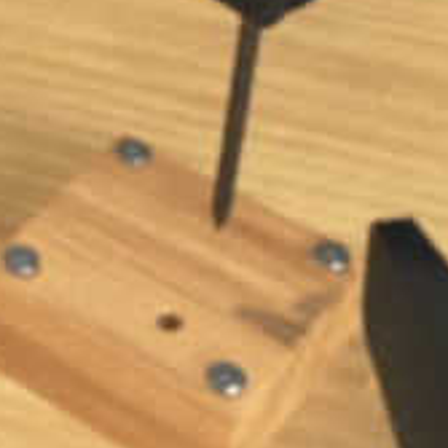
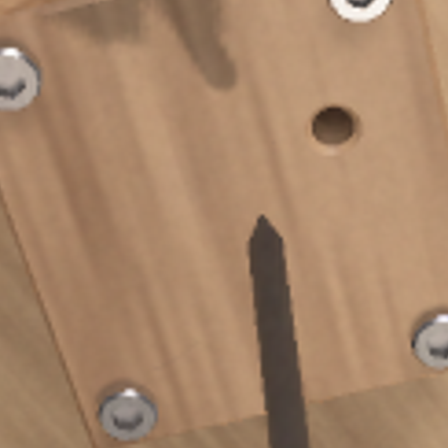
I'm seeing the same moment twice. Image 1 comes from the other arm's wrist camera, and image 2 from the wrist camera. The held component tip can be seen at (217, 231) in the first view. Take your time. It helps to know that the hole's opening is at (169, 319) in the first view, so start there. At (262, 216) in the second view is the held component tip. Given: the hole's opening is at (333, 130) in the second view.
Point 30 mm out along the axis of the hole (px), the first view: (192, 190)
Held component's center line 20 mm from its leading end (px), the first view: (232, 139)
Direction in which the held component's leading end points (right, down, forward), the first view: [0.01, 0.68, 0.73]
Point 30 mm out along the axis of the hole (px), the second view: (357, 295)
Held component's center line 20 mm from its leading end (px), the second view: (277, 341)
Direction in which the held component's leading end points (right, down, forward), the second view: [-0.05, -0.64, 0.76]
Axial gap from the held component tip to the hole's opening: 16.5 mm
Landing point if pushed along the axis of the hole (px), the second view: (254, 129)
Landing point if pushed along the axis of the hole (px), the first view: (203, 299)
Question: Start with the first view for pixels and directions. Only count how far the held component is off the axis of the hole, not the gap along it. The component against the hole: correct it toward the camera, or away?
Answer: toward the camera
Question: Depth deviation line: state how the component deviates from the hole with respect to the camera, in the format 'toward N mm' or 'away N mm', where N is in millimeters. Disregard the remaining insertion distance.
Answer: away 6.0 mm
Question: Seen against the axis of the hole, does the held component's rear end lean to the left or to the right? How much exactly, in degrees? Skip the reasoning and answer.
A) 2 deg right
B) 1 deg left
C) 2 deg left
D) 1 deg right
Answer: C
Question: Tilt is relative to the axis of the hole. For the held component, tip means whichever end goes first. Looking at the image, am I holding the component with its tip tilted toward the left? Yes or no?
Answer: No
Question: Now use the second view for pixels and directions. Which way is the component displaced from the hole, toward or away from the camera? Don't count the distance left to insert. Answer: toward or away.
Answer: toward
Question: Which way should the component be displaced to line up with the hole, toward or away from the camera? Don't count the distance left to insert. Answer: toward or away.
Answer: away
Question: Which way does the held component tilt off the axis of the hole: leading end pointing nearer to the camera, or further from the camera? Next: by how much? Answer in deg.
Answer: 1 deg nearer
